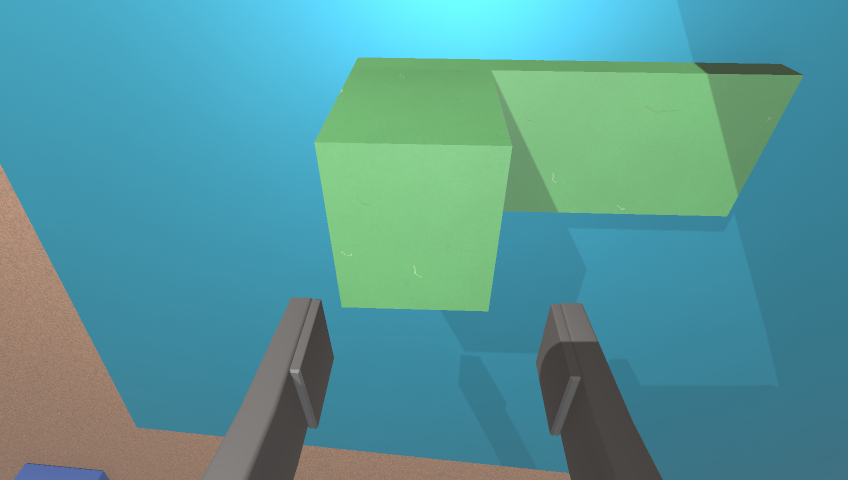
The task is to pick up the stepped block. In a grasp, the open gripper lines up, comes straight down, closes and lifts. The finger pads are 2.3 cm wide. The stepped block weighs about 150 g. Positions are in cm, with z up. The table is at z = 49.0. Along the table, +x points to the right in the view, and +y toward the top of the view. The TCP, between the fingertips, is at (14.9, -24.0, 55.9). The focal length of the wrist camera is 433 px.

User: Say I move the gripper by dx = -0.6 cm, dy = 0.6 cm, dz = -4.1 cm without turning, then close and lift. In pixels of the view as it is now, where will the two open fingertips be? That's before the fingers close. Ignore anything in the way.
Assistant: (332, 215) and (501, 217)

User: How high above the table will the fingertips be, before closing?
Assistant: 2.8 cm

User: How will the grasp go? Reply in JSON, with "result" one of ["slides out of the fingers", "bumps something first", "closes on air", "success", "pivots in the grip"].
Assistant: {"result": "success"}
